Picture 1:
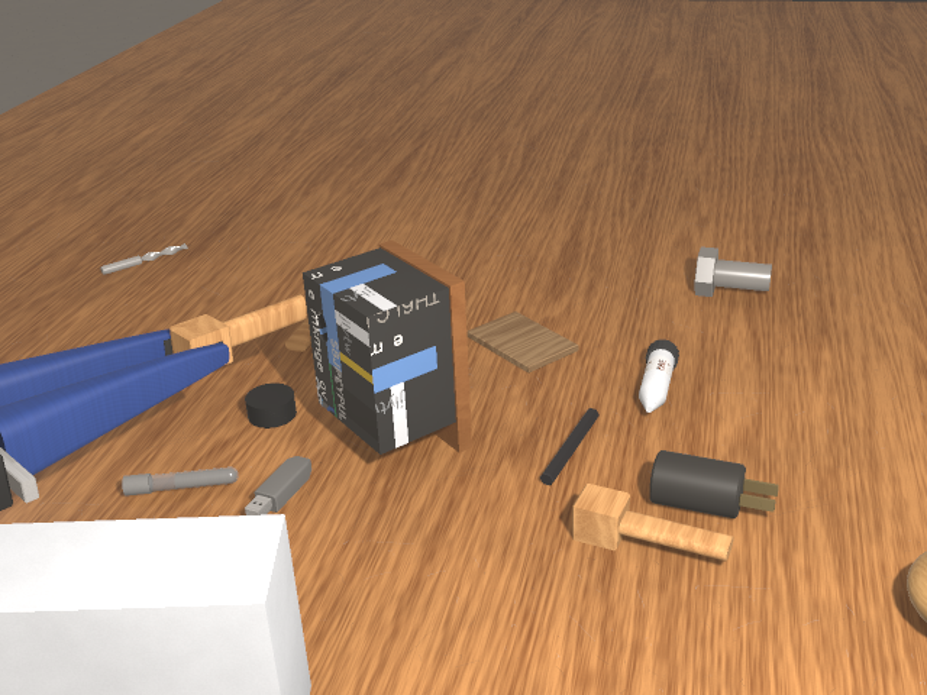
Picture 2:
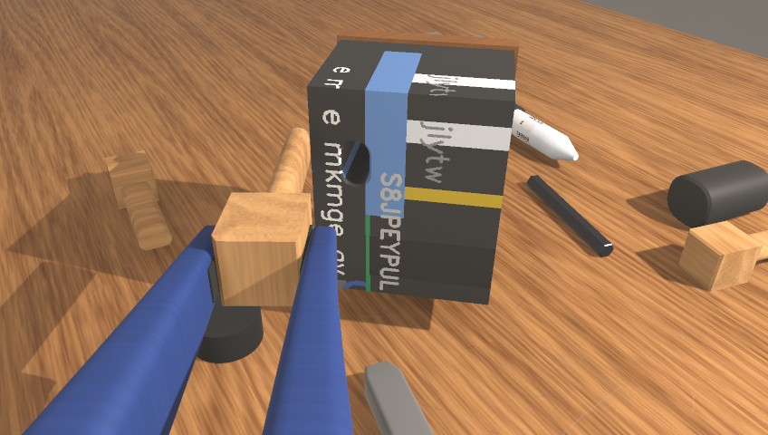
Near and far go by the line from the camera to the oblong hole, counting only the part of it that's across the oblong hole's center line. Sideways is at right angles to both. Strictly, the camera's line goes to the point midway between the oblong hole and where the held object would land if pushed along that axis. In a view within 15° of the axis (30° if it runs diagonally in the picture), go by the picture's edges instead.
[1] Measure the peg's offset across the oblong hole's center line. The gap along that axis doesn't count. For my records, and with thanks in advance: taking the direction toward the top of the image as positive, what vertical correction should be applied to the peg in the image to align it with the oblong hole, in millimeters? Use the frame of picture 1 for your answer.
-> -14 mm
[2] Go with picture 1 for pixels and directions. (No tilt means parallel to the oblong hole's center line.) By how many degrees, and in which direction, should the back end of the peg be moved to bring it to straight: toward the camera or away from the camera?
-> 9°, away from the camera
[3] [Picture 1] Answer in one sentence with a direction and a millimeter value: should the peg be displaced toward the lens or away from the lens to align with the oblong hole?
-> It should be displaced 14 mm toward the lens.
